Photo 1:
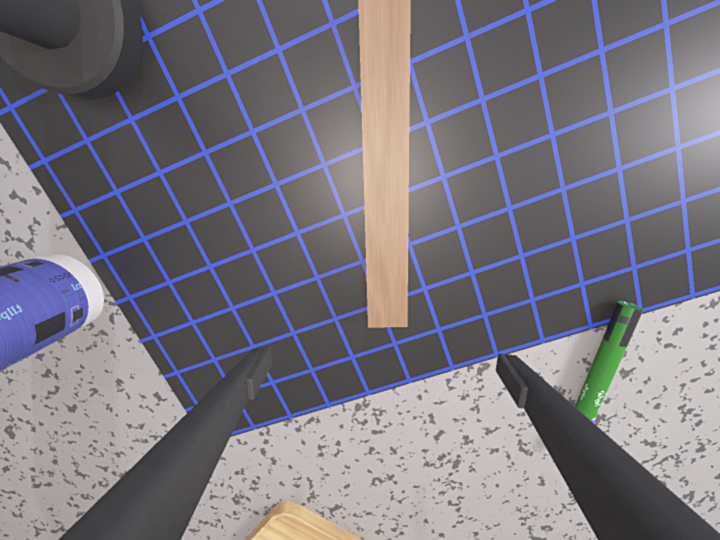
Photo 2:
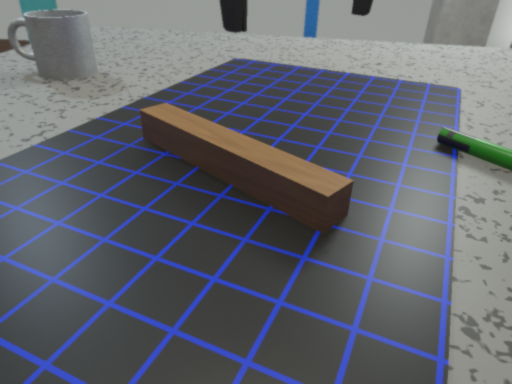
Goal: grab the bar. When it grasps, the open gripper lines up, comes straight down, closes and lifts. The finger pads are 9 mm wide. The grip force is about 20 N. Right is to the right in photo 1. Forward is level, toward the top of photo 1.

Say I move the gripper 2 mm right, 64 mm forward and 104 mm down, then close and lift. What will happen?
It's held firmly, and lifts cleanly.

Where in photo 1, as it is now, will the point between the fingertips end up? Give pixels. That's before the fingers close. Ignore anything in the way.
(382, 189)

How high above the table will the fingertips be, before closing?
16 mm
